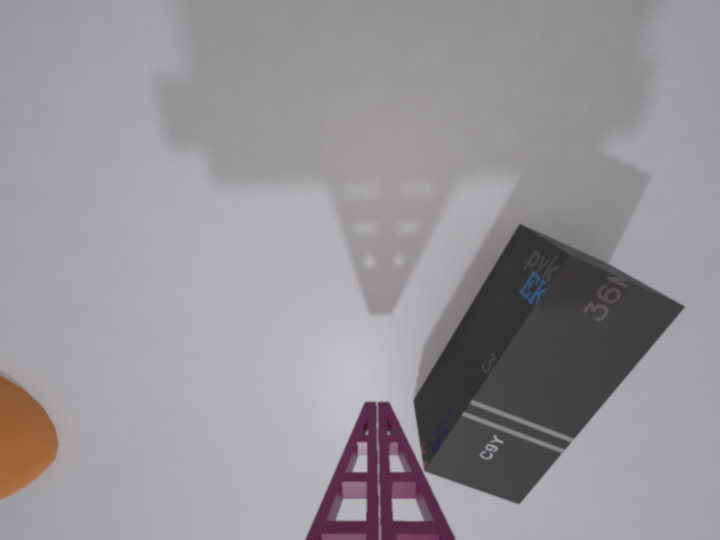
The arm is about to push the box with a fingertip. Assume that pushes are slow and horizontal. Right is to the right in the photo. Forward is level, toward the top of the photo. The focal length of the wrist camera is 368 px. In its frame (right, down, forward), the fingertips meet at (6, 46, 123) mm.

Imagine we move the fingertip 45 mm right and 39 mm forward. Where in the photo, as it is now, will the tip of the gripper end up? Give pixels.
(533, 303)

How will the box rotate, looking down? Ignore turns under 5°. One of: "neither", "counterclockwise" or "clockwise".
clockwise
